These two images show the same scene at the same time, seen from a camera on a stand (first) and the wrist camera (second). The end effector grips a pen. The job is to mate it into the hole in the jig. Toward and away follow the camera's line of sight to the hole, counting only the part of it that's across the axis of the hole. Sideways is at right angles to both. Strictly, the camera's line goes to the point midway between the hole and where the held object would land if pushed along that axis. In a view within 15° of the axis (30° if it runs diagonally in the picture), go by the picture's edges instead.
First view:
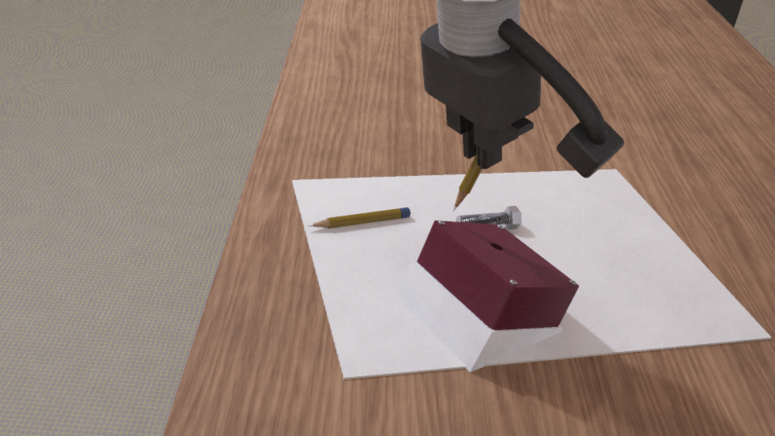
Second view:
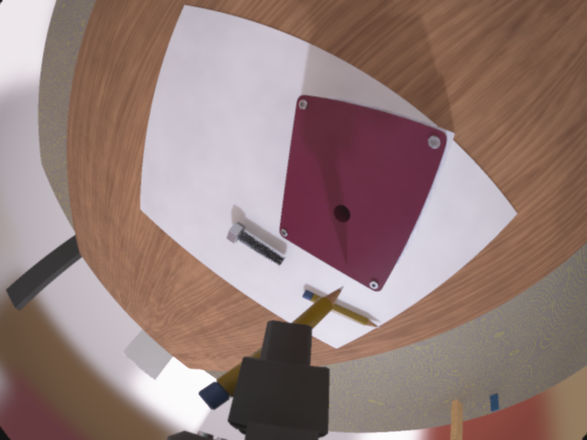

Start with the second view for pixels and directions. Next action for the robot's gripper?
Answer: Tilt the pen's back end 3.6° to the right, pivoting on its leading end. Move the pen 30.3 mm to the left and 32.0 mm toward the viewer. Then guide it straight in.
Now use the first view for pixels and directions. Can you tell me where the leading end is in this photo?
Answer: [453, 211]
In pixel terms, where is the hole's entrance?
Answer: [496, 246]
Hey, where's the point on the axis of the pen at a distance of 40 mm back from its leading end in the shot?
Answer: [476, 167]
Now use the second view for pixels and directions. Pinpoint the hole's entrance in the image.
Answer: [341, 213]
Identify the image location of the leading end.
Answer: [343, 286]
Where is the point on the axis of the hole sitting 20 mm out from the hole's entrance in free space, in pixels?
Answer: [323, 227]
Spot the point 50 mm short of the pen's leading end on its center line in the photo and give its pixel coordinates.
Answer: [288, 338]
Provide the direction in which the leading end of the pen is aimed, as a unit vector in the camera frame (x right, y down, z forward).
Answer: [0.64, -0.28, 0.71]
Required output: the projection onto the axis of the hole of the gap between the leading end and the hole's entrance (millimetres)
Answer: 7.9 mm
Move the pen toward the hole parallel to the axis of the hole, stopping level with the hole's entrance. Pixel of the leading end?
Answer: [348, 279]
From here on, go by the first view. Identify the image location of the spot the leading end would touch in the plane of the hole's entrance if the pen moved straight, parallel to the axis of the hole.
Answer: [449, 220]
